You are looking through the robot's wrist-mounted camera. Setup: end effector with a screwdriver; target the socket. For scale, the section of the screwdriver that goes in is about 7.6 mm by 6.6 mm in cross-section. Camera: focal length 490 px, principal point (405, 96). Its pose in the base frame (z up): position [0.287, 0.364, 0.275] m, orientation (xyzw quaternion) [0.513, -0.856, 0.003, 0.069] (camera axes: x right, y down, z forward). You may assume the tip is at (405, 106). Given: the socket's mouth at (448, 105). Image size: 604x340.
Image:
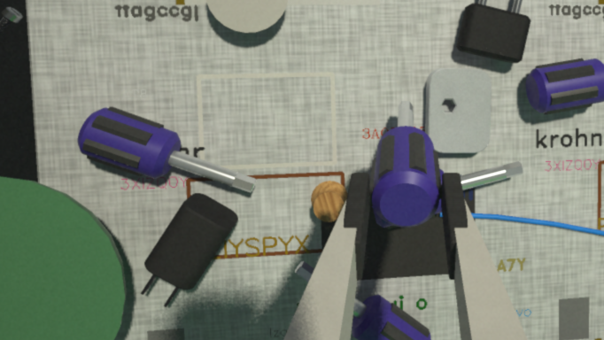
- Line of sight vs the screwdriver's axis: 25.0°
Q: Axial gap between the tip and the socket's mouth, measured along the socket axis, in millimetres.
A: Can't tell exactly when looking along the axis: about 0 to 20 mm. A side view would help.
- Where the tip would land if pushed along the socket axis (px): (403, 104)
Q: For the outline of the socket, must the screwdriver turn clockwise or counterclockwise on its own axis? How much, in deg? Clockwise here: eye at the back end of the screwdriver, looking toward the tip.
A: 2.4° clockwise
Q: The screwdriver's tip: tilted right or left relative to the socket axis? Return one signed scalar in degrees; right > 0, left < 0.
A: 6.6
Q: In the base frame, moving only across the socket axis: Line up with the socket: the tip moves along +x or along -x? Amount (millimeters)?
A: 12 mm -x
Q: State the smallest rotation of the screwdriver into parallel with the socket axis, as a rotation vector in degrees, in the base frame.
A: [15, 15, 0]
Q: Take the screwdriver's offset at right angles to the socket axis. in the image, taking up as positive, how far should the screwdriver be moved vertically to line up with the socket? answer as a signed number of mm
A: -1 mm
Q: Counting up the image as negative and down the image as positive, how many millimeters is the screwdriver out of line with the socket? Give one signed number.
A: -1 mm
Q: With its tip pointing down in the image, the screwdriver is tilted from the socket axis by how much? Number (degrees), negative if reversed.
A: -20.0
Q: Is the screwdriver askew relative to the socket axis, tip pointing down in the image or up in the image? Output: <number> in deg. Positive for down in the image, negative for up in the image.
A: -20.0
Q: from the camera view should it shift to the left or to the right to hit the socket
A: to the right
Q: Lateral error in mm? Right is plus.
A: -24 mm
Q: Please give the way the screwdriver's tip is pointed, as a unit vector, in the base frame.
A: [0.25, -0.26, -0.93]
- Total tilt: 21.2°
